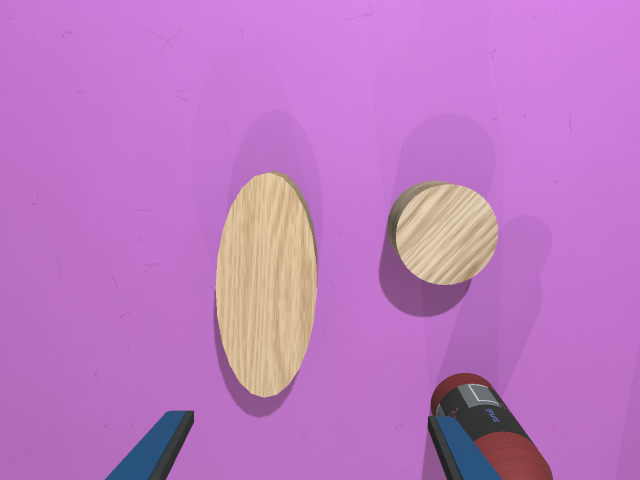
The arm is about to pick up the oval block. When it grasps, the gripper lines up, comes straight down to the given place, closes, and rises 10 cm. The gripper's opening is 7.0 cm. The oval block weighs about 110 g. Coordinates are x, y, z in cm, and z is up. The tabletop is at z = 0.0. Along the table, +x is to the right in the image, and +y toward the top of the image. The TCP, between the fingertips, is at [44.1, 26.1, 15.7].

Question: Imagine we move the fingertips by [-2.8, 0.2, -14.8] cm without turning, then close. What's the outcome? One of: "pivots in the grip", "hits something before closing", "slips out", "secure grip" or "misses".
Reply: secure grip

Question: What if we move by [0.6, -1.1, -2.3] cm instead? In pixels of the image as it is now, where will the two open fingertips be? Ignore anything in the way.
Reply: [229, 411] and [428, 415]

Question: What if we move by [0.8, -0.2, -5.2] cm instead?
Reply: [247, 354] and [420, 358]

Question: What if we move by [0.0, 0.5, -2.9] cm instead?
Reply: [214, 361] and [411, 366]

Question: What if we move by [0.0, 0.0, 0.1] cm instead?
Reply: [193, 416] and [428, 421]

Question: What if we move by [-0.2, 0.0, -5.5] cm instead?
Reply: [223, 345] and [394, 349]

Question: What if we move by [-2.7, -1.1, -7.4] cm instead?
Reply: [178, 350] and [332, 353]
